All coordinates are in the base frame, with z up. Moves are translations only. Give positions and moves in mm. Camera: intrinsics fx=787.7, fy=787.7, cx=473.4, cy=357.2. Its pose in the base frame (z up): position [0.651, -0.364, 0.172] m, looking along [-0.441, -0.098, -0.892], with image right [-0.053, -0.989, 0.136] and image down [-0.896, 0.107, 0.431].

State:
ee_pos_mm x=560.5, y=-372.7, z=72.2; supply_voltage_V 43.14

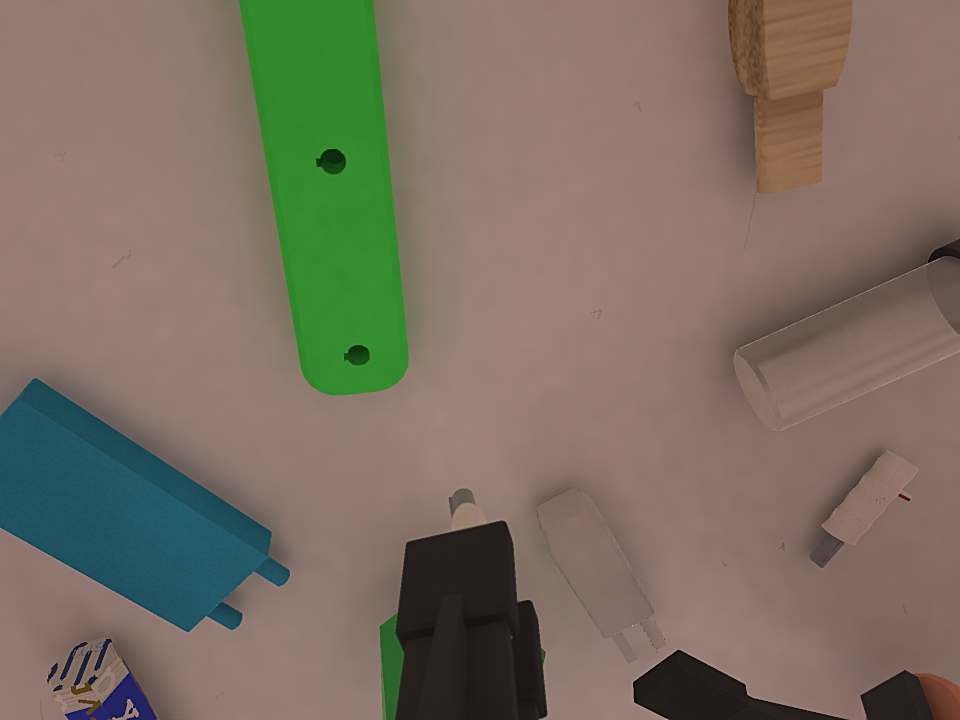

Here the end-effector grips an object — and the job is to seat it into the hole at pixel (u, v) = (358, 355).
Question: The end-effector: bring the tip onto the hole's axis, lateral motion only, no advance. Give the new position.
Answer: x=581.2, y=-355.5, z=72.2
